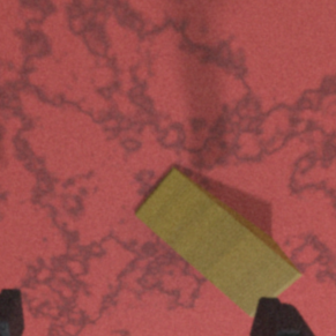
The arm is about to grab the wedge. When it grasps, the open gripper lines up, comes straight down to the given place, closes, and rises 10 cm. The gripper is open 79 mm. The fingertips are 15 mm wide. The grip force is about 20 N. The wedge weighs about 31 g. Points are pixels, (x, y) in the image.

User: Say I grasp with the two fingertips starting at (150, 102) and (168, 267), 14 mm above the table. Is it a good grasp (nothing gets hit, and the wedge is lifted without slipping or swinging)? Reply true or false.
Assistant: false
